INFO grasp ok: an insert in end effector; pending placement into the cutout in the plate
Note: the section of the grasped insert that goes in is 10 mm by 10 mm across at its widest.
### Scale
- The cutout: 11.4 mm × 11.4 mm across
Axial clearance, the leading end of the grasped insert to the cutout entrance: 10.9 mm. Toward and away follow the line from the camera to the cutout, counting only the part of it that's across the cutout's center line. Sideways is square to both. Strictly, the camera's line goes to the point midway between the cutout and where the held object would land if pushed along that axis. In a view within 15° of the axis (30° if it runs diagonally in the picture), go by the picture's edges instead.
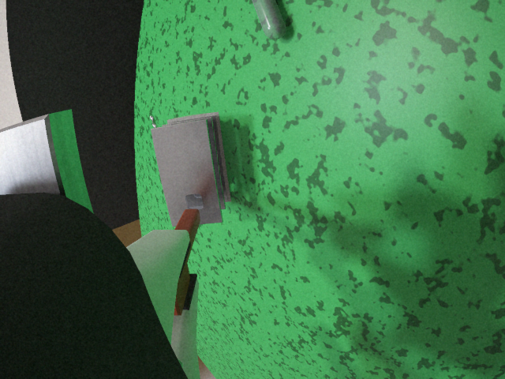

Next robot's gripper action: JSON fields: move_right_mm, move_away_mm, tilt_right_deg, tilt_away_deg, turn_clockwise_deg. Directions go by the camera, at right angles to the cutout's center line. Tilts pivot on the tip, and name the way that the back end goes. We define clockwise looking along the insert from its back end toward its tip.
{"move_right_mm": -2.8, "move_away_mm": -4.3, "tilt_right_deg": -1, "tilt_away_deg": 5, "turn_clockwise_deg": -4}
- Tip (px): (192, 216)
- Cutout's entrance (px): (194, 202)
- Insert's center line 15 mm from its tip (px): (188, 225)
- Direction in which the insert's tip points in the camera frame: [-0.07, -0.27, 0.96]
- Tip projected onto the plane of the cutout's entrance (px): (195, 209)
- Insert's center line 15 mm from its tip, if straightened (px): (187, 227)
